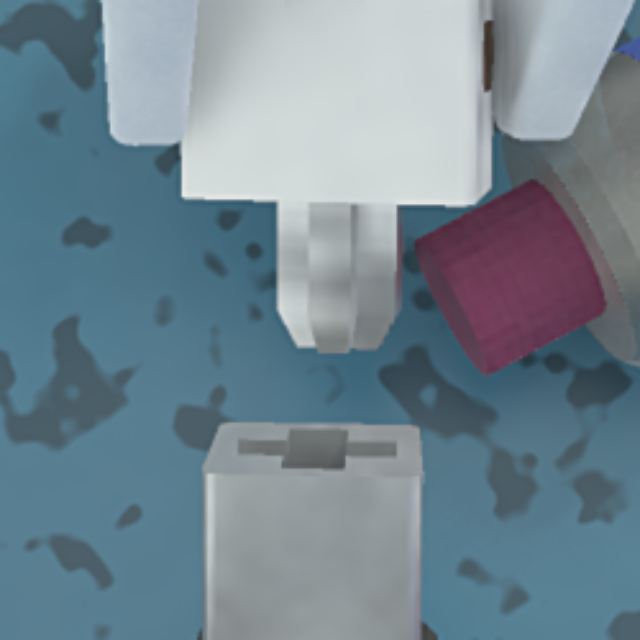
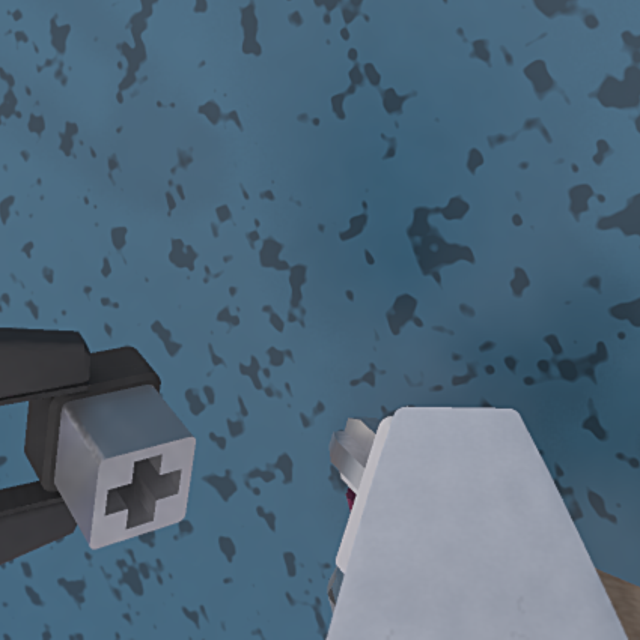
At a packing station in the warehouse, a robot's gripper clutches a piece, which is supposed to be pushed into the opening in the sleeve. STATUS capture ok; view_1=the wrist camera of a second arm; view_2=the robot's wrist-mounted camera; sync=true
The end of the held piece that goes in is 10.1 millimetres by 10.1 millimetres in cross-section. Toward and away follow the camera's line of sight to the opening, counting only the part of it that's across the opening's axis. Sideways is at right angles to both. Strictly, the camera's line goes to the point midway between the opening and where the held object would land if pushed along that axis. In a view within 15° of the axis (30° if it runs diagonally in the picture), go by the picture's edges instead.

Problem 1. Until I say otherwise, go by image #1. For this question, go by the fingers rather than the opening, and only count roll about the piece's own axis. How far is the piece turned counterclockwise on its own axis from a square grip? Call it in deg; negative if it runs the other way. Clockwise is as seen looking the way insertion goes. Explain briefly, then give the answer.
Across its tip, its midline runs from (300, 343) to (379, 346)
Square in the fingers, that would run from (299, 346) to (379, 344)
So it's rolled about 20° clockwise
Answer: -20
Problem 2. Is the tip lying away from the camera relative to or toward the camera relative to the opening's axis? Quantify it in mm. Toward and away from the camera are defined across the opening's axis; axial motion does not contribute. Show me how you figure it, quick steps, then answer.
Image #1: tip at (339, 345), opening at (315, 448)
Image #2: tip at (348, 436), opening at (144, 491)
Let g be the gap along the axis, d the offset away from image #1's camera, and s the offset to the right in image #1
s ≈ 1.7 mm
In image #1 it looks 8.8 mm out along the axis: 0.97 g + 0.25 d = 8.8
In image #2 it looks 28.9 mm across the axis (right is positive): 0.87 d - 0.5 s = 28.9
Solving: g = 0.3 mm, d = 34.2 mm
Answer: Away, 34.2 mm
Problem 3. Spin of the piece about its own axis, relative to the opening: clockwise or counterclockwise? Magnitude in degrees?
Clockwise, 9 deg
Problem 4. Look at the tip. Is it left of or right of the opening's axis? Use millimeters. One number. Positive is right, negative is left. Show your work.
Tip at (339, 345), opening at (315, 448)
Gap along the axis ≈ 0.4 mm
Pushed straight in, it lands at (339, 349)
Its miss has a component of 22.8 px right
Scale that way ≈ 13.2 px/mm
Offset = 22.8 / 13.2 = 1.7 mm
Answer: 1.7
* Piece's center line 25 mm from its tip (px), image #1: (341, 51)
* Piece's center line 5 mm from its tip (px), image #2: (366, 454)
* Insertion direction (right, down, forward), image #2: [-0.61, -0.28, 0.74]
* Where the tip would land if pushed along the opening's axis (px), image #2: (346, 435)
